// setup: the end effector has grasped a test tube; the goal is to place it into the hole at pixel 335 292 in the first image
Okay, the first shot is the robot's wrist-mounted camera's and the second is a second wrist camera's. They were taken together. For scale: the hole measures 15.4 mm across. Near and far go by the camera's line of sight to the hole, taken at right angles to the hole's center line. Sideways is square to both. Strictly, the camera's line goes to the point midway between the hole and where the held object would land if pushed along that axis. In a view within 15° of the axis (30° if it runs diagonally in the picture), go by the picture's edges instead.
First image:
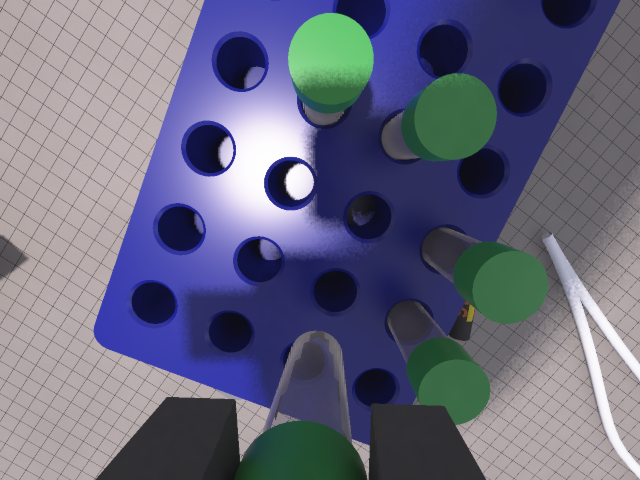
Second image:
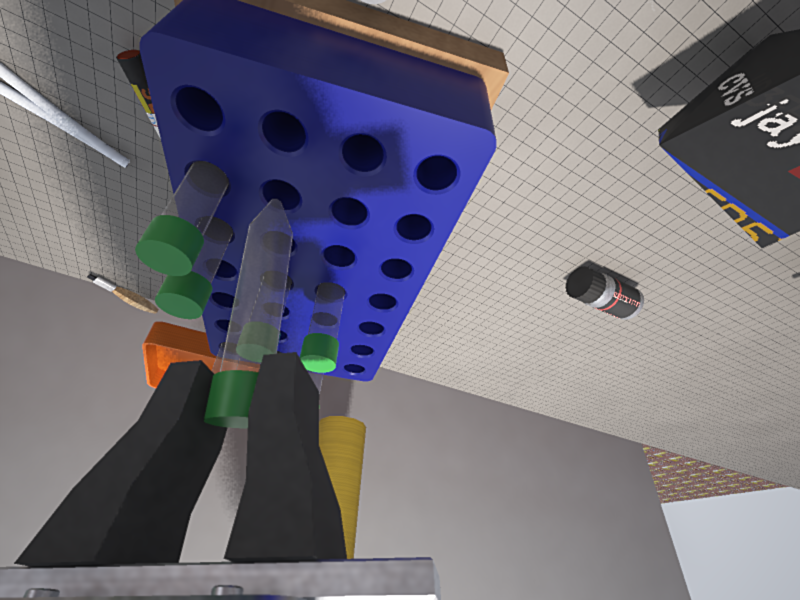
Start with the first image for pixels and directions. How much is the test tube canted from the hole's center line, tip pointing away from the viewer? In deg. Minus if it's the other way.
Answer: +10
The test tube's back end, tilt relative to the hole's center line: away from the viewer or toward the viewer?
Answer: toward
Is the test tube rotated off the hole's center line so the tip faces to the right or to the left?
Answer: right
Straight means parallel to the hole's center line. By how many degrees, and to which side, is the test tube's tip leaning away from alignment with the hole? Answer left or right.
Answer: 2 degrees, right
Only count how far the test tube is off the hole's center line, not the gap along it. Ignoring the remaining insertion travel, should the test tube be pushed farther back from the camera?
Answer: No.
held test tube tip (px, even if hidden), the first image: (317, 343)
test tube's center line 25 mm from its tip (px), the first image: (314, 373)
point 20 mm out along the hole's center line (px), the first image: (339, 314)
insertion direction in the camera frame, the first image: [-0.02, -0.18, 0.98]
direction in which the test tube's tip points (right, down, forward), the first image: [0.03, -0.01, 1.00]
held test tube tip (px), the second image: (276, 202)
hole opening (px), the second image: (280, 197)
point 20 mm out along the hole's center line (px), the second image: (268, 231)
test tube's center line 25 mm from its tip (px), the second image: (266, 260)
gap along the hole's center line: 17 mm
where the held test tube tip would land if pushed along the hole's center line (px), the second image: (286, 173)
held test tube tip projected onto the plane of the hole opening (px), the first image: (317, 321)
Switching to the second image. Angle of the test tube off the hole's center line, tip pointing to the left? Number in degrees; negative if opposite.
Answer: +8
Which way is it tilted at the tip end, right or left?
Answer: left
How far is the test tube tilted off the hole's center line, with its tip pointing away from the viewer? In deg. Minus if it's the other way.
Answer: -6
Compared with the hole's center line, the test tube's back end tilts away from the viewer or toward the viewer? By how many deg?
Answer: 6° away
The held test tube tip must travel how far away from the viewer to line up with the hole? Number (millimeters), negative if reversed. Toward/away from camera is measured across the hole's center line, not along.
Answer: +12
